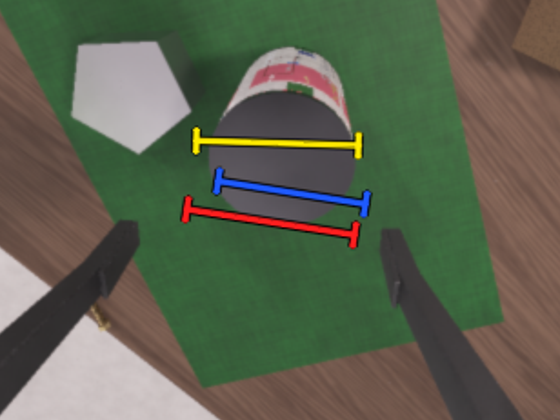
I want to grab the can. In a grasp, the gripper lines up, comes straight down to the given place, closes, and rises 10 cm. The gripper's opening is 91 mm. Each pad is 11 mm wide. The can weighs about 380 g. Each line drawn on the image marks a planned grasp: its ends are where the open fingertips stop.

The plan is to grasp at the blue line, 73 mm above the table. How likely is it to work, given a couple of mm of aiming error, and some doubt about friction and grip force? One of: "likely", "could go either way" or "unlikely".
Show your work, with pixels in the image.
Open fingertips: (218, 181) and (365, 204)
Way in: clear.
The fingers overlap it by 37 mm from their tips.
They meet a corner or a slope.
That's too steep for friction to hold.
Answer: unlikely
